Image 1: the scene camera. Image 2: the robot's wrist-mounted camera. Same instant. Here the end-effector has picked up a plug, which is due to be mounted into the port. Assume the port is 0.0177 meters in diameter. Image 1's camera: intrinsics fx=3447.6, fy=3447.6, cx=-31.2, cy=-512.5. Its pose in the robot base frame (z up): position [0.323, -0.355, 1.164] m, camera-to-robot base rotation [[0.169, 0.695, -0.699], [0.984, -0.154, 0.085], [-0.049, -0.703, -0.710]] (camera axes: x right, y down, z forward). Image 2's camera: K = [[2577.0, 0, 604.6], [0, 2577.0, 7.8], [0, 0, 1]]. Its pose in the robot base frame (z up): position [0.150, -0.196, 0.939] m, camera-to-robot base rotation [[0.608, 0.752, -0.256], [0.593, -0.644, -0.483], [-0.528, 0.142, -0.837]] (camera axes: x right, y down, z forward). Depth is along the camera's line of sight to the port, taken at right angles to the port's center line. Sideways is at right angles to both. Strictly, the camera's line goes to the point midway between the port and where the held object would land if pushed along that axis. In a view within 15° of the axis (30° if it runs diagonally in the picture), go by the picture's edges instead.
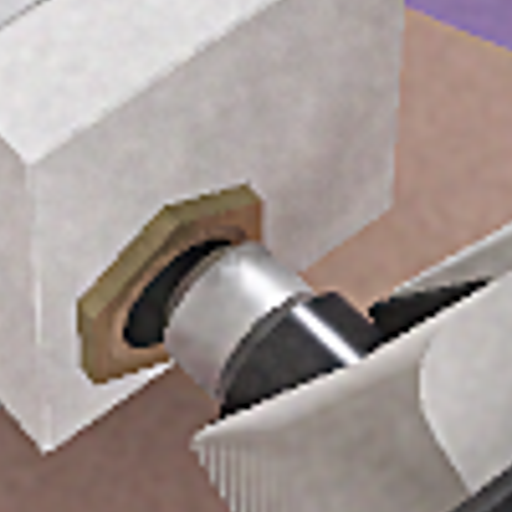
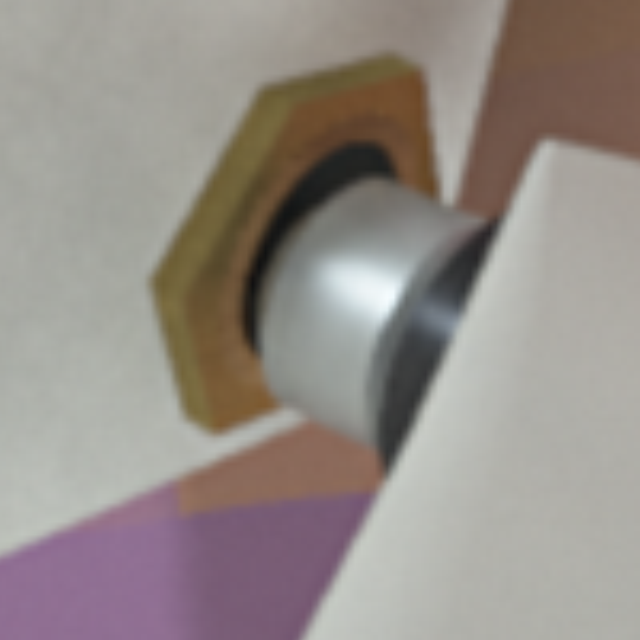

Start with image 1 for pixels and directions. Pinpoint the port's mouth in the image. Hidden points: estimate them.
(179, 293)
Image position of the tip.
(202, 287)
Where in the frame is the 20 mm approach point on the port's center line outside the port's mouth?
(287, 408)
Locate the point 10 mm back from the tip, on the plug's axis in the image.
(260, 341)
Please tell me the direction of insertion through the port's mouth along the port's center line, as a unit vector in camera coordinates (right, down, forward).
[-0.60, -0.55, 0.58]
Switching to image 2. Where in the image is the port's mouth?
(321, 250)
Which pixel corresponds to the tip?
(315, 281)
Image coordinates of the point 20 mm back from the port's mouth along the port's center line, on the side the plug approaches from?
(542, 371)
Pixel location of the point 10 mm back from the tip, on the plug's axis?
(428, 334)
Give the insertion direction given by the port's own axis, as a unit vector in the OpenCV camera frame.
[-0.81, -0.38, 0.45]
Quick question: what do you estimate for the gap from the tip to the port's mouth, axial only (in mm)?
3.6
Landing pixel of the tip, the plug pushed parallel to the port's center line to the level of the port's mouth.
(276, 260)
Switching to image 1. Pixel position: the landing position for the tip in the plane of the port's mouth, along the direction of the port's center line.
(183, 266)
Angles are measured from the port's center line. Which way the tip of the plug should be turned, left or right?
It should be turned to the right.
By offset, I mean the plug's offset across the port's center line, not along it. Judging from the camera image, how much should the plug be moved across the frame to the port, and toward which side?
2.5 mm toward the left
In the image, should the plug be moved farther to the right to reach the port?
No
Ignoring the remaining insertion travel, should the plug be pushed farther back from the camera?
Yes.
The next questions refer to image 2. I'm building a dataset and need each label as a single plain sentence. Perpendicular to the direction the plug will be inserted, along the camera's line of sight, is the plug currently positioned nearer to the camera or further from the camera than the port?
It is positioned nearer to the camera.
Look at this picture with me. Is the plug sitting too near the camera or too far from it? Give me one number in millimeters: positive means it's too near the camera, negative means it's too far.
+5.0 mm
